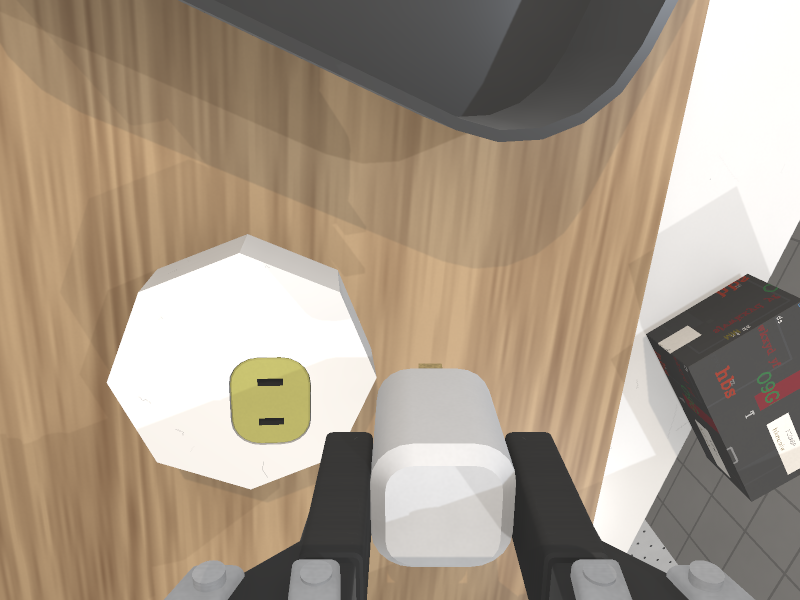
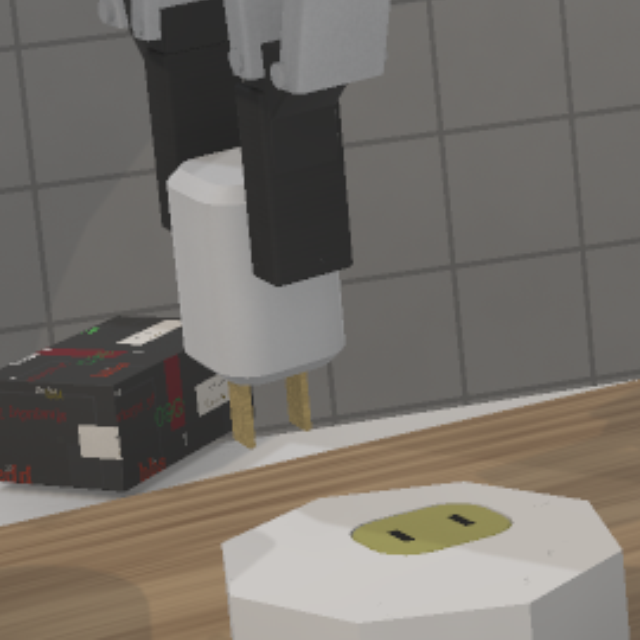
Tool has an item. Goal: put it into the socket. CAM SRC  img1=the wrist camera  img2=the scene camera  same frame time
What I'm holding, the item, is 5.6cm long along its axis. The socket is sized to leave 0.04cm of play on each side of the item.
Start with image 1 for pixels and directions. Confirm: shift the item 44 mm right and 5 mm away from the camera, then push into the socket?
No. That move goes the wrong way. Tilt the item's rear end 7.0° right and 3.7° away from the camera, pivoting on its tip. Roll it 2.3° clockwise, as seen from its rear end. Move the item 44 mm left and 5 mm away from the camera. Then slide it straight in.

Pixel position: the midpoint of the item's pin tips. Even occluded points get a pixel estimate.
[429, 386]

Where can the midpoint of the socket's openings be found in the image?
[270, 402]

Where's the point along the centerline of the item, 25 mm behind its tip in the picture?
[434, 432]

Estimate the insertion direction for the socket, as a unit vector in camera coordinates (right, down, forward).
[-0.12, -0.35, 0.93]

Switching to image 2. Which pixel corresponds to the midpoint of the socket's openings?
[431, 528]

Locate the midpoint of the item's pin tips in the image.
[272, 435]

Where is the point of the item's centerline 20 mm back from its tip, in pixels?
[263, 341]

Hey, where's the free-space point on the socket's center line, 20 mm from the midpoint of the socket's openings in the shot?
[421, 421]

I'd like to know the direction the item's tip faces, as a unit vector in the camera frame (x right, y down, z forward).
[0.10, 0.96, 0.26]

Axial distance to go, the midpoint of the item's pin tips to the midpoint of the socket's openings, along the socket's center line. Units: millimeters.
10 mm

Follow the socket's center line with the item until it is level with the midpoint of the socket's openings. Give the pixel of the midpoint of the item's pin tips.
[277, 484]

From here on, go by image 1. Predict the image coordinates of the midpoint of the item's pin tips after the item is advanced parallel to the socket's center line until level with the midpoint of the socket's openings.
[423, 370]
